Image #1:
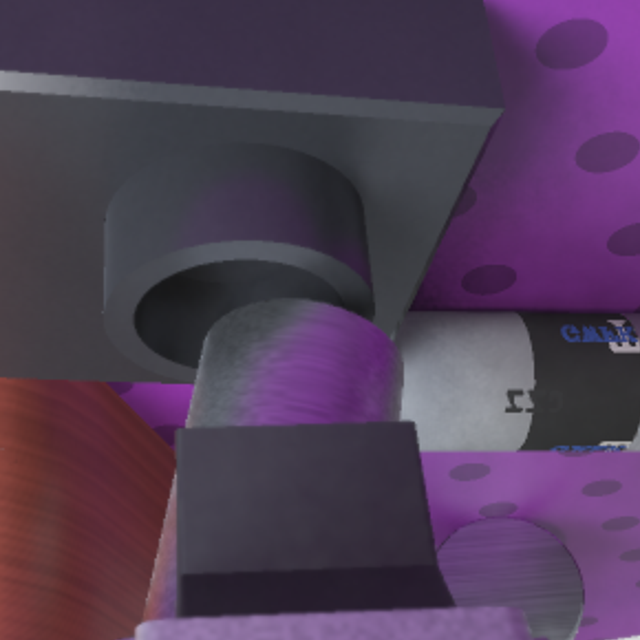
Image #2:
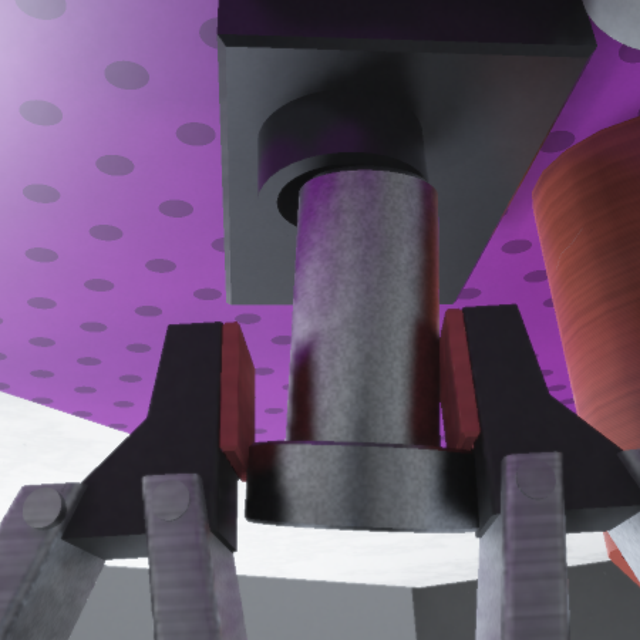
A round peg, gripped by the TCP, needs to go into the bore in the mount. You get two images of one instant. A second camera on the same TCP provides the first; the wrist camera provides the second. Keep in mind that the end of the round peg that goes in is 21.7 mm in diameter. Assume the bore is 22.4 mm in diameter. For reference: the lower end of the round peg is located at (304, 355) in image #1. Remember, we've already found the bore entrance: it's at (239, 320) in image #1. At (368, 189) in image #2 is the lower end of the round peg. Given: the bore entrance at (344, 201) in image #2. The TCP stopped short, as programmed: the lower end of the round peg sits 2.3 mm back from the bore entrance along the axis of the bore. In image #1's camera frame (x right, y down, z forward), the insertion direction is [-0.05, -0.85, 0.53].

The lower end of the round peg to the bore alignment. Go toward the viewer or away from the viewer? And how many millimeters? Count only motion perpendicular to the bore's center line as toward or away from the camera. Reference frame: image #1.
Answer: Toward, 4 mm
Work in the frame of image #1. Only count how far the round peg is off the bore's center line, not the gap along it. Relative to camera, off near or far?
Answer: Far
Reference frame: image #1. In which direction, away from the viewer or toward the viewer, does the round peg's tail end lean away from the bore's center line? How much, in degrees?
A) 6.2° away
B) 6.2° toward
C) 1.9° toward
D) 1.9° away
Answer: B
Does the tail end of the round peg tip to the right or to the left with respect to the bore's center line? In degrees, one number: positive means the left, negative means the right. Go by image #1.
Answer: +11.0
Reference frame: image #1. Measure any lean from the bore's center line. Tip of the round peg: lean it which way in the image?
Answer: Left
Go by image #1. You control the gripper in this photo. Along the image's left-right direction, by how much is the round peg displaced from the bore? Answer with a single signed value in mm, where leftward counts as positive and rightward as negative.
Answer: -7 mm
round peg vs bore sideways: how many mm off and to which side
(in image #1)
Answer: 7 mm, right
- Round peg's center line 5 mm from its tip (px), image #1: (298, 392)
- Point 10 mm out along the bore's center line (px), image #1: (243, 403)
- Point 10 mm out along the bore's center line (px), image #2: (347, 255)
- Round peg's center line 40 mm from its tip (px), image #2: (362, 456)
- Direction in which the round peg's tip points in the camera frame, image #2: [0.04, -0.94, 0.35]
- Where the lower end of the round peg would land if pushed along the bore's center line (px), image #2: (367, 177)
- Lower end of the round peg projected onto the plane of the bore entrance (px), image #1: (303, 337)
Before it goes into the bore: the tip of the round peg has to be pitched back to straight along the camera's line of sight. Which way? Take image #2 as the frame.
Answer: Away from the lens
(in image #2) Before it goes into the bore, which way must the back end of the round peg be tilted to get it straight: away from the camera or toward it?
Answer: The back end must be tilted 11.3° toward the camera.
